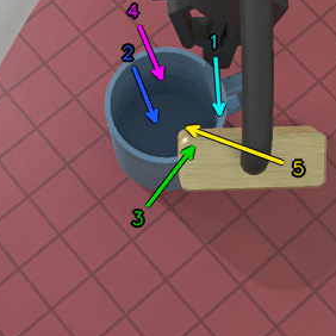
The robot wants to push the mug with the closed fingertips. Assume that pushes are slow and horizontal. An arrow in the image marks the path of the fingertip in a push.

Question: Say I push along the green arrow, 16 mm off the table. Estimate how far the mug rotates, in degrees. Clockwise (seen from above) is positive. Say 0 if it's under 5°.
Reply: -29
